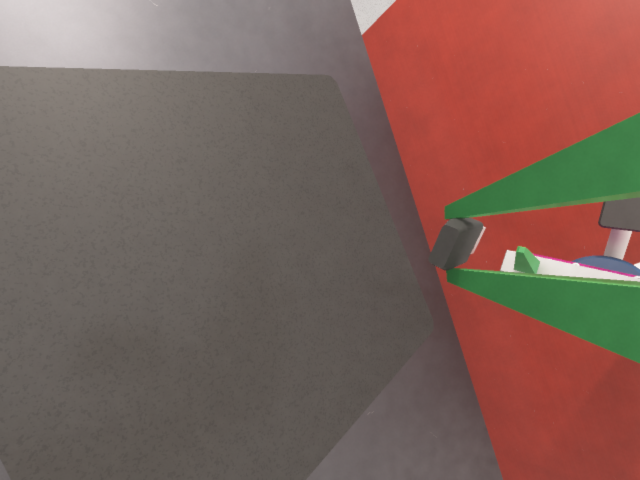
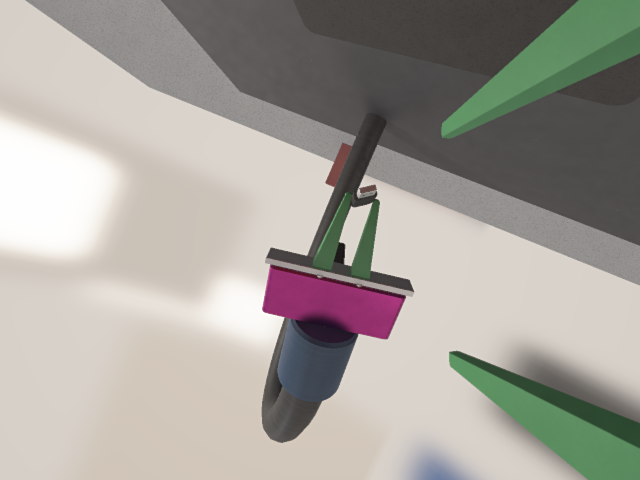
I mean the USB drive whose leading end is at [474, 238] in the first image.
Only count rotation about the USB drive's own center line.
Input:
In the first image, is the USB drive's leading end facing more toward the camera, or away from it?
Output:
away
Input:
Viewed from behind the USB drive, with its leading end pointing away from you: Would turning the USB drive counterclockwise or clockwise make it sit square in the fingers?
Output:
counterclockwise
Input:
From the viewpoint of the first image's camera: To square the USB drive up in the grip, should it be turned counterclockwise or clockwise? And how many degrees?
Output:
counterclockwise, 26.4 deg
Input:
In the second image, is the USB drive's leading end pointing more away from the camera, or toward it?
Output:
toward
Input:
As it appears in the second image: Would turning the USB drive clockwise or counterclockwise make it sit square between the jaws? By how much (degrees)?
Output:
clockwise, 26.4 deg
